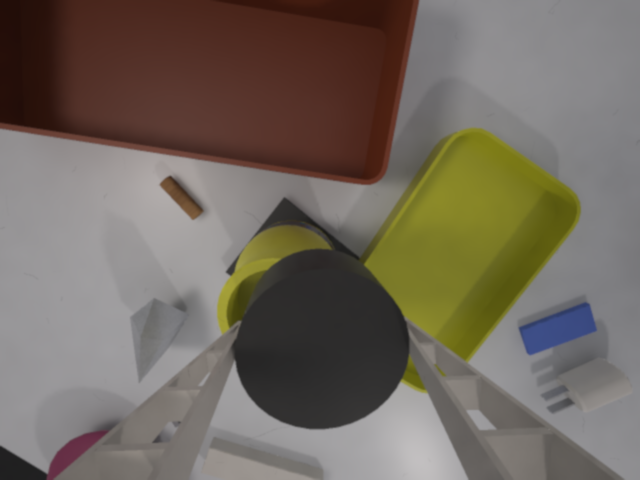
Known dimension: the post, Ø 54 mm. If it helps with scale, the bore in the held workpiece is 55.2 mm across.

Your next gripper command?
Swing the held workpiece's rear end 5° to the left, pivoting on its leading end. Shift the held workpiece 18.5 mm to the left and 7.6 mm further from the camera. Then push it straight on.
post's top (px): [275, 316]
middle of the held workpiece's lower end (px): [317, 315]
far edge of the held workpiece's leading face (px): [305, 376]
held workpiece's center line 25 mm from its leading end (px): [322, 346]
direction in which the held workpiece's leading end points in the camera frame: [-0.08, -0.19, 0.98]
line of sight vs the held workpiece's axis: 25°
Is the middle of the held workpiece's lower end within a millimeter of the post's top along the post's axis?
no
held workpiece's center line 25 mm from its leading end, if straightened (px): [317, 346]
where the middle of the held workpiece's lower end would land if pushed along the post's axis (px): [318, 307]
